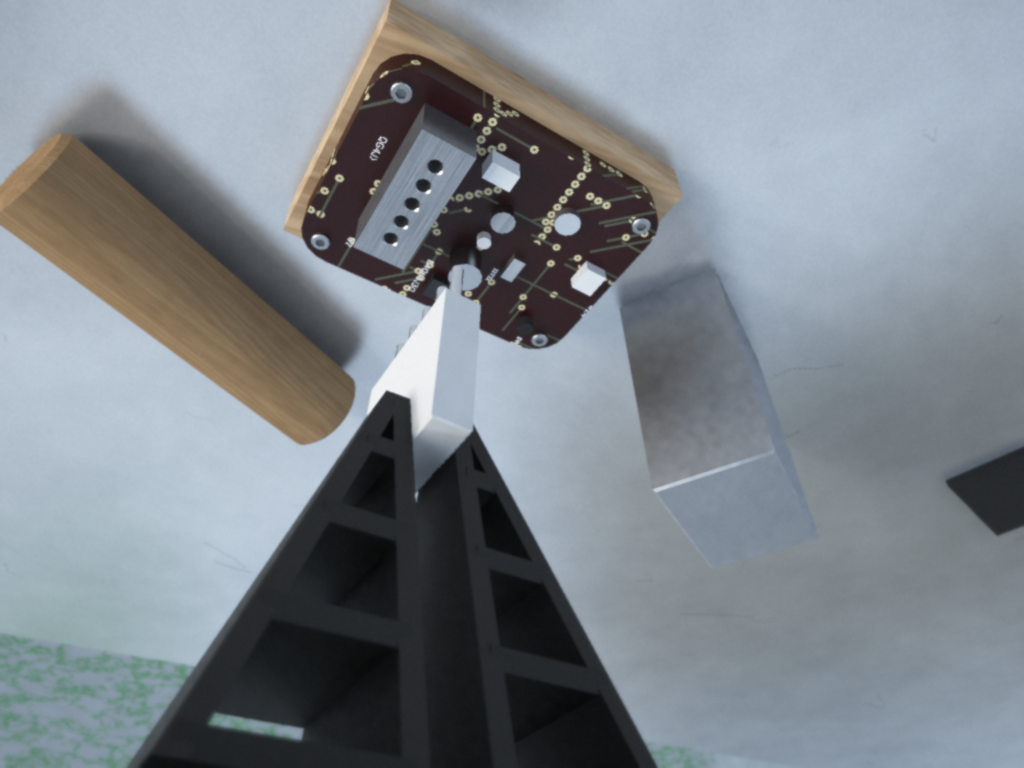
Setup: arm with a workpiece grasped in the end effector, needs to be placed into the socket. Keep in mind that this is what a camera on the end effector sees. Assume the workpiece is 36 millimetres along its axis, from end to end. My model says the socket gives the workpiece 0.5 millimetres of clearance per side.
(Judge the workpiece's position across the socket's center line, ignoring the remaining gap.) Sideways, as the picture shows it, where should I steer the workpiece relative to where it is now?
Further left
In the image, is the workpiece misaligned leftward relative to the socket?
No
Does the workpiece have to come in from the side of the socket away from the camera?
No
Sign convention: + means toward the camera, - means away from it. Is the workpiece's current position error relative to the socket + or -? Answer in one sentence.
The error is +.
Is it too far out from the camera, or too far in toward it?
Too far in toward the camera, 4.0 mm.
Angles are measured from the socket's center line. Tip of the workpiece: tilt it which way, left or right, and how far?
2.3° to the left
